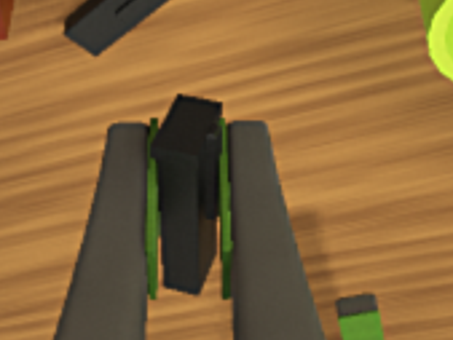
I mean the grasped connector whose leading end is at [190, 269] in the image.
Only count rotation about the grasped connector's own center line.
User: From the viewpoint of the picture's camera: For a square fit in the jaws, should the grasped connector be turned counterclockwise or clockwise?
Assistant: Counterclockwise
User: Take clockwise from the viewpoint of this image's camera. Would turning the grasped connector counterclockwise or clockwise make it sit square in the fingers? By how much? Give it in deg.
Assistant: Counterclockwise, 19 degrees
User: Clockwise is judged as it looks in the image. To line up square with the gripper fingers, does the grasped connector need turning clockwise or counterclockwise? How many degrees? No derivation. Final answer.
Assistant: Counterclockwise, 19 degrees
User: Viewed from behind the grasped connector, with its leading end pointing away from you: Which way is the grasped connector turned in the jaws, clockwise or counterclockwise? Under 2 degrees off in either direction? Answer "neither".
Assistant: Clockwise
